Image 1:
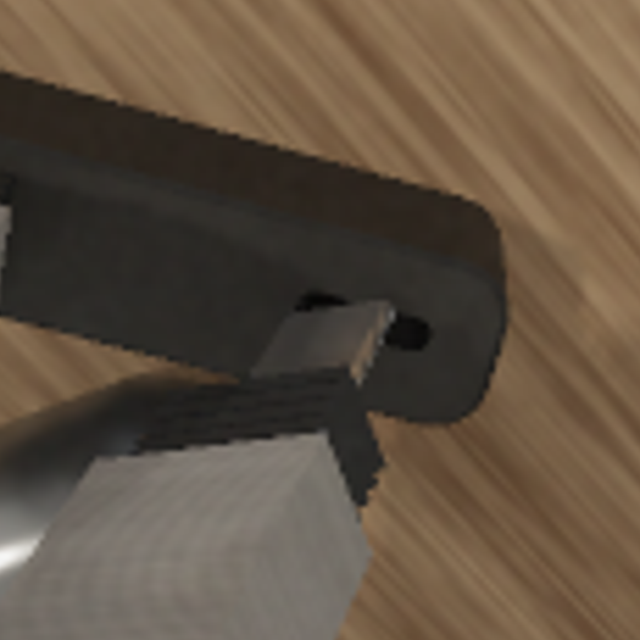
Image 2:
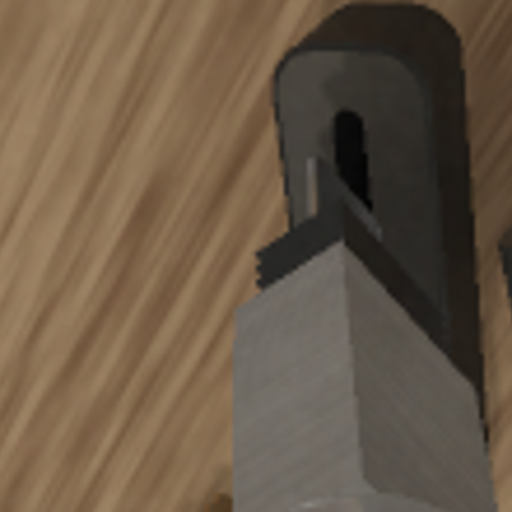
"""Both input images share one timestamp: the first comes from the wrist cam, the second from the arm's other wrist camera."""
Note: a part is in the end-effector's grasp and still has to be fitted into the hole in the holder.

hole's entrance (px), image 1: x=363, y=321
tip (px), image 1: x=340, y=314
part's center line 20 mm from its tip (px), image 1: x=258, y=461
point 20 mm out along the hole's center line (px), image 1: x=353, y=422
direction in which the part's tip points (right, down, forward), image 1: [0.24, -0.64, 0.73]
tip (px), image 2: x=344, y=194
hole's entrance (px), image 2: x=352, y=168
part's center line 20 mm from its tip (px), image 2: x=356, y=313
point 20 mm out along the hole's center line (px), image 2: x=295, y=244
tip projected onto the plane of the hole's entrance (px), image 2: x=348, y=189
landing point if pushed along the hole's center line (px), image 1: x=341, y=308
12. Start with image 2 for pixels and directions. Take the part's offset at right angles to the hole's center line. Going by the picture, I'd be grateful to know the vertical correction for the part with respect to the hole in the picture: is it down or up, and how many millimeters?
Up, 2 mm
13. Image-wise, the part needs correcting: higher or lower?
Higher
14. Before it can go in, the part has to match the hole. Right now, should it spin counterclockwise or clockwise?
clockwise
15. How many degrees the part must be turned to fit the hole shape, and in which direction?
31° clockwise
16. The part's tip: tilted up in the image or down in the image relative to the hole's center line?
up
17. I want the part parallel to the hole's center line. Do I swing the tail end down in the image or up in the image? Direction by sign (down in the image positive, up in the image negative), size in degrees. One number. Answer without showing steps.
-11
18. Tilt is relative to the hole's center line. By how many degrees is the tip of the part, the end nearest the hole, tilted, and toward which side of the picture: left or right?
14° to the left
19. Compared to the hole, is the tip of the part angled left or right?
Left.
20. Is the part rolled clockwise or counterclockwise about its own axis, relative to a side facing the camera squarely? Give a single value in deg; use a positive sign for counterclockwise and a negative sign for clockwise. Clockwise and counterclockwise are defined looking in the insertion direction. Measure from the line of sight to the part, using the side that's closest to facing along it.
+33
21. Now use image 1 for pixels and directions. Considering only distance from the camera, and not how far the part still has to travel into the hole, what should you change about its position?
Move it farther from the camera
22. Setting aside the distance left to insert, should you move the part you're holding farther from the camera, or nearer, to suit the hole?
Farther
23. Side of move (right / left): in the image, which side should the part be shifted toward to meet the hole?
Right
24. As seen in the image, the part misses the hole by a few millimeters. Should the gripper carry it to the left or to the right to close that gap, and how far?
To the right, 2 mm
